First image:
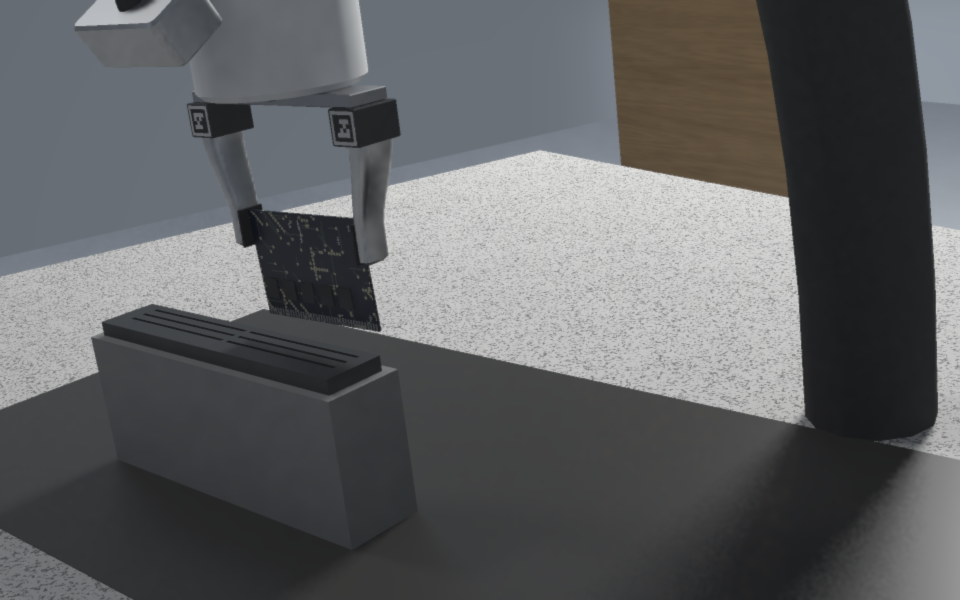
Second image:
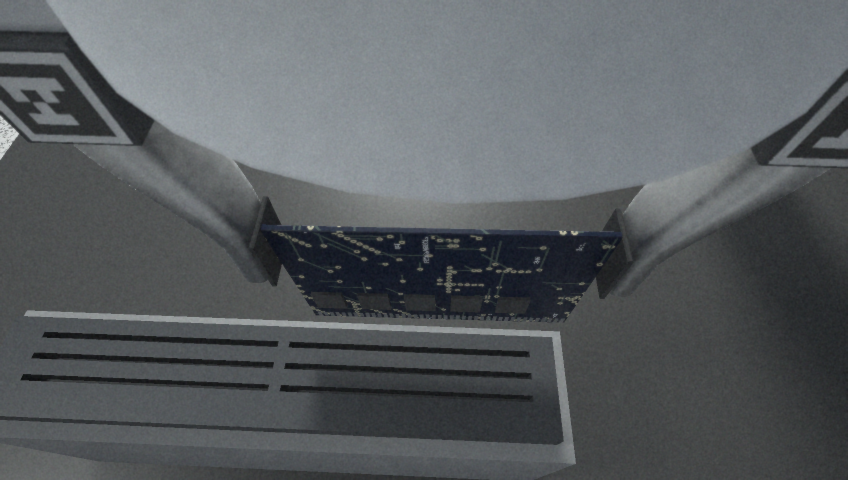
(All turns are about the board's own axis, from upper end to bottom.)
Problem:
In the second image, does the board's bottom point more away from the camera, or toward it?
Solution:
away
